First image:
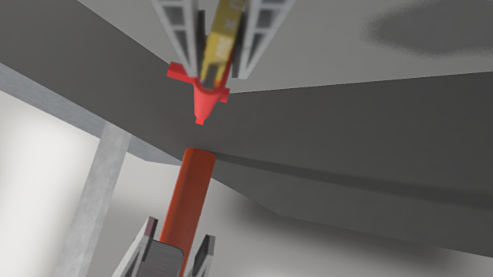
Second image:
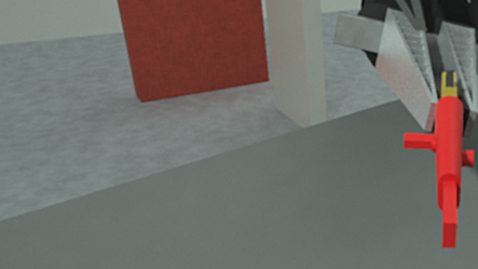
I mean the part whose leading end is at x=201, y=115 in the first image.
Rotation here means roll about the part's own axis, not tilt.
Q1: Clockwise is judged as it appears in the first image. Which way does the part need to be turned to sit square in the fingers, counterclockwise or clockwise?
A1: Counterclockwise
